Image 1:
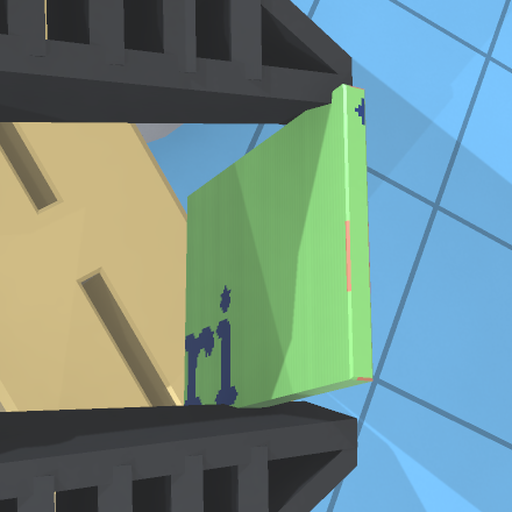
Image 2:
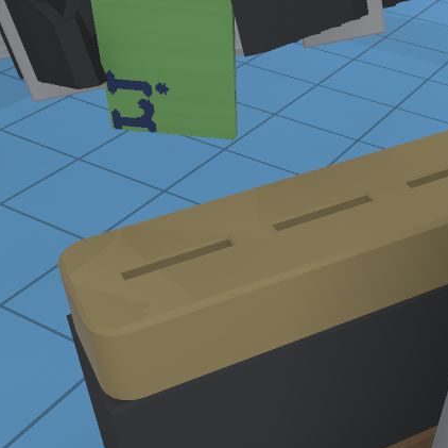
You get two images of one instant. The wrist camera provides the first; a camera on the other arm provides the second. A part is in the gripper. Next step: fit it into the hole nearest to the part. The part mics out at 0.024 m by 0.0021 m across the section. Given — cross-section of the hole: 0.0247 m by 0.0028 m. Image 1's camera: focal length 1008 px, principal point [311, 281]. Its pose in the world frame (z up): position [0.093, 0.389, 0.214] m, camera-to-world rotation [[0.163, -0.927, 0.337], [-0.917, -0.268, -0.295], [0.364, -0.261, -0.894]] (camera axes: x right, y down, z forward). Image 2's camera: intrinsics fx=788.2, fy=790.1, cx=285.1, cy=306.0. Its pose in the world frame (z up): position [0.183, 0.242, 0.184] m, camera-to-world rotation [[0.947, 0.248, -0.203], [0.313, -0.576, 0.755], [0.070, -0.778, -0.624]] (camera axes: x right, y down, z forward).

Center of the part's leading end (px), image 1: [194, 307]
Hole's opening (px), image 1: [138, 359]
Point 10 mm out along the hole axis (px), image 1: [160, 351]
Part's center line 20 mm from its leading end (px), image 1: [285, 263]
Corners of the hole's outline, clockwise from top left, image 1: [81, 282], [100, 271], [194, 434], [177, 446]
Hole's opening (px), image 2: [177, 257]
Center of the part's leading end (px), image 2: [174, 131]
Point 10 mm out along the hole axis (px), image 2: [171, 219]
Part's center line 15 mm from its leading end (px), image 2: [167, 60]
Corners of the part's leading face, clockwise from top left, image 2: [114, 123], [237, 134], [235, 140], [112, 129]
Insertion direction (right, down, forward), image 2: [0.03, 0.75, 0.66]
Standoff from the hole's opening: 29 mm
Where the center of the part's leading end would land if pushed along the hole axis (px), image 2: [191, 252]
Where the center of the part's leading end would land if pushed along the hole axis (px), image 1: [123, 338]
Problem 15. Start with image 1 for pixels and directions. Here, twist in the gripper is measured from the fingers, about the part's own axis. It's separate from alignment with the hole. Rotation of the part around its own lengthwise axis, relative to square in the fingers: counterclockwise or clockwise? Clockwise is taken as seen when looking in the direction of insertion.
Clockwise
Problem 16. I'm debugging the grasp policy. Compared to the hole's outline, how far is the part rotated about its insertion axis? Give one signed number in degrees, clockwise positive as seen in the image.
34°
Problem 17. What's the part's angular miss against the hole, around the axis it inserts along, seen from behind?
34 degrees clockwise
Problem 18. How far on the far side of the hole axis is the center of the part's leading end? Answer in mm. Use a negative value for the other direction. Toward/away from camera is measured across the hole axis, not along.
-1
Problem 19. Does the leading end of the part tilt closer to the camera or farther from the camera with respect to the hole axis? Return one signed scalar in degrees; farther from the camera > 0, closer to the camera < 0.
-6
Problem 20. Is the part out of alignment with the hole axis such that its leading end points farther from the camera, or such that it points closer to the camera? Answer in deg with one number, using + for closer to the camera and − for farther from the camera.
6
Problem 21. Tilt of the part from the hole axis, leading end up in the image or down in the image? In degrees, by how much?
1° down
